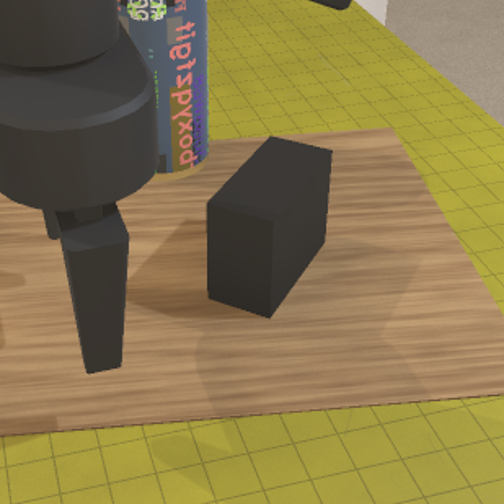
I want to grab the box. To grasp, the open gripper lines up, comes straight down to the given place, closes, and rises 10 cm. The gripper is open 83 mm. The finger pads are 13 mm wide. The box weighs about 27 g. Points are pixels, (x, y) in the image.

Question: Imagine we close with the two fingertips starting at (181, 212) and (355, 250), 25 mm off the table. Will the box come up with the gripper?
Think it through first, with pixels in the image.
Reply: Way in: clear.
The fingers overlap it by 27 mm from their tips.
Width at the pads: 32 mm
Once gripped, the pads press on it head-on.
Weight: about 27 g
Center of mass: (270, 224), 5 mm horizontally from the middle of where it's gripped
The pads can hold that.
Answer: Yes
